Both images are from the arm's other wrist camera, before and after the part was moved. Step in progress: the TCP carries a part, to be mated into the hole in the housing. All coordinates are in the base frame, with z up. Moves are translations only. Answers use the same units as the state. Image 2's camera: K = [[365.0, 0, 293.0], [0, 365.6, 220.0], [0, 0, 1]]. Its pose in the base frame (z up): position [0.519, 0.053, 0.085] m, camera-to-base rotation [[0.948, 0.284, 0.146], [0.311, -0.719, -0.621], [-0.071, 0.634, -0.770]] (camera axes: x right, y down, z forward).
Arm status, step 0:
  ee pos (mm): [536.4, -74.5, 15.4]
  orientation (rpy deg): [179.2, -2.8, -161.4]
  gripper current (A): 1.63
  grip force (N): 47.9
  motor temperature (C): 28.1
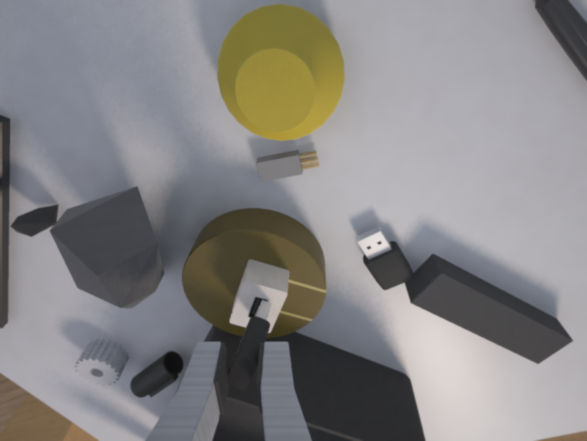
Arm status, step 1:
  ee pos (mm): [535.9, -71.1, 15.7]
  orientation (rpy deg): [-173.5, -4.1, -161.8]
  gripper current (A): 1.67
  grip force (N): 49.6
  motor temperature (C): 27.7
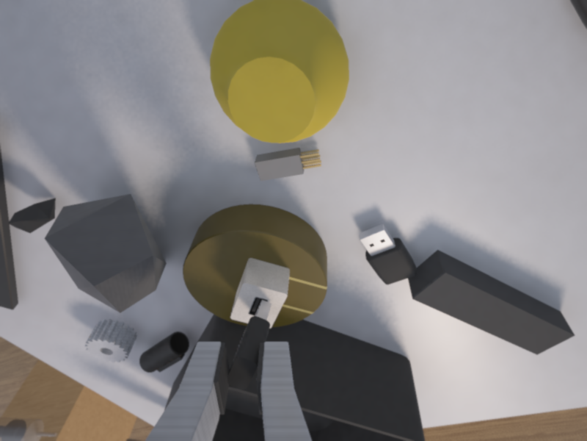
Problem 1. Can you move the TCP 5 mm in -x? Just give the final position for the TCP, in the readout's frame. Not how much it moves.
[530.9, -71.1, 15.7]

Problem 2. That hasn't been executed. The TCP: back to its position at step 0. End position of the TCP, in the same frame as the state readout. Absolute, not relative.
[536.4, -74.5, 15.4]
